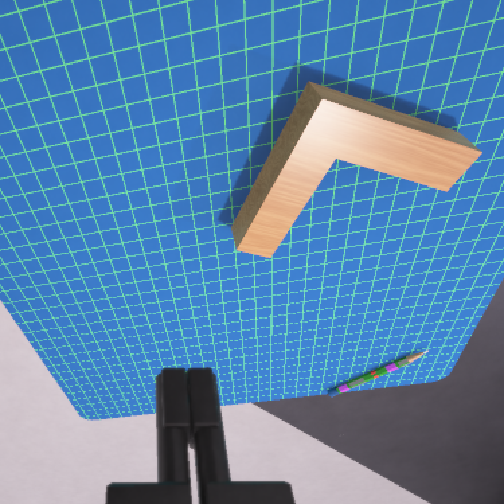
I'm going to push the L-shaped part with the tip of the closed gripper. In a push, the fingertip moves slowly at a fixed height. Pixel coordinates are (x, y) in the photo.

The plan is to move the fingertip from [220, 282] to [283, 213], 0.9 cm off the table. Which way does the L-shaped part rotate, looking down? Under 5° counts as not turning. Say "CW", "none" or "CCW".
none
